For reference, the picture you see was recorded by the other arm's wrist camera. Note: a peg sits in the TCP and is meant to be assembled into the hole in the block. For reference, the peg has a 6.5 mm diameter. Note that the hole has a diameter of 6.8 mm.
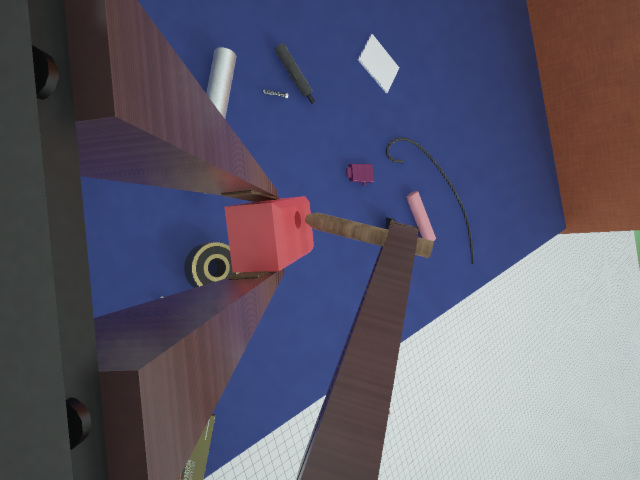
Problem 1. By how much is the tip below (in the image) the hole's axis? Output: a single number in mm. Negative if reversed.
-0.4

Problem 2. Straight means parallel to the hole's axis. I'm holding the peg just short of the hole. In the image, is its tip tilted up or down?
Up

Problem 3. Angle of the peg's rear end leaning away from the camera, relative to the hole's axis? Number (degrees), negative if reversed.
9

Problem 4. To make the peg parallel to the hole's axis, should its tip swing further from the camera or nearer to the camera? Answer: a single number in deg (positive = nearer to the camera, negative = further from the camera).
-9

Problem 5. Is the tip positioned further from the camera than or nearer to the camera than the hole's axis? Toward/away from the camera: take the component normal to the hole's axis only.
further

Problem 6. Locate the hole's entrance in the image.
(297, 220)

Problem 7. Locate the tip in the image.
(306, 218)

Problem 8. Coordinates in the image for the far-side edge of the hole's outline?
(300, 219)

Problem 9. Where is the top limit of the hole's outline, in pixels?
(297, 210)

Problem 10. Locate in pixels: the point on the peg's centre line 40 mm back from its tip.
(411, 244)

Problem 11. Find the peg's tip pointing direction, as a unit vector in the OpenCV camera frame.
[-0.96, -0.25, 0.12]

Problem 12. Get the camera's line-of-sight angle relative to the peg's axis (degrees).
81°

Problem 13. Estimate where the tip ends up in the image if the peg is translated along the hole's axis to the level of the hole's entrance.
(301, 218)

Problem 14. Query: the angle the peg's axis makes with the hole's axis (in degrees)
20°
